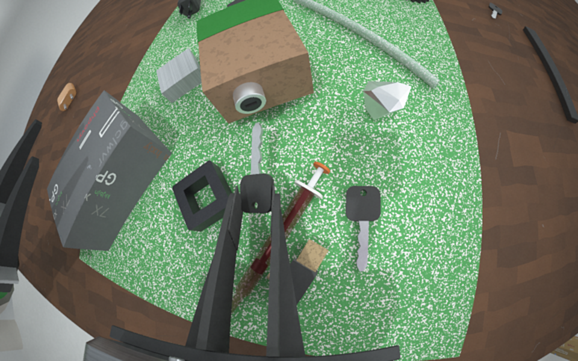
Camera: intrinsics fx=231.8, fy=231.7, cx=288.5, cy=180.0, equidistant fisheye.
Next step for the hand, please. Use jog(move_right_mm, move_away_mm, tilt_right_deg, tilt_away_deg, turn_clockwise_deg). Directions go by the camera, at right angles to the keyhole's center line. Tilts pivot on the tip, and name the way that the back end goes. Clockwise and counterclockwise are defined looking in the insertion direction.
jog(-1.0, -7.6, 16, -11, 21)
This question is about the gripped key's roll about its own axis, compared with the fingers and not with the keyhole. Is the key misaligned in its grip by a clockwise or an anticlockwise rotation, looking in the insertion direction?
Anticlockwise
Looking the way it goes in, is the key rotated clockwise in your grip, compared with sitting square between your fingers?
No
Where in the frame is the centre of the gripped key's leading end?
(258, 123)
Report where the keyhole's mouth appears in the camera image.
(250, 104)
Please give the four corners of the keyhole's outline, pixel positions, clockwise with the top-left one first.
(244, 105), (256, 100), (257, 103), (245, 108)
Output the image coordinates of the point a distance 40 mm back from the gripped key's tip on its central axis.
(256, 195)
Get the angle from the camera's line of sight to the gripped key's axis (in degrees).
69°
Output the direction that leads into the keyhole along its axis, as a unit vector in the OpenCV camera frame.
[-0.28, -0.91, 0.30]
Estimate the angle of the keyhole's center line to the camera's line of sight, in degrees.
52°
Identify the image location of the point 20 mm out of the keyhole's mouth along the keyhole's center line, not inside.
(259, 134)
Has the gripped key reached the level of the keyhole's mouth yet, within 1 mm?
No
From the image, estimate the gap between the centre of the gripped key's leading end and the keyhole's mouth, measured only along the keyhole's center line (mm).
9 mm
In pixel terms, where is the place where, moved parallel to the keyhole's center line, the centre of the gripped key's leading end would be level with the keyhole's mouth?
(254, 111)
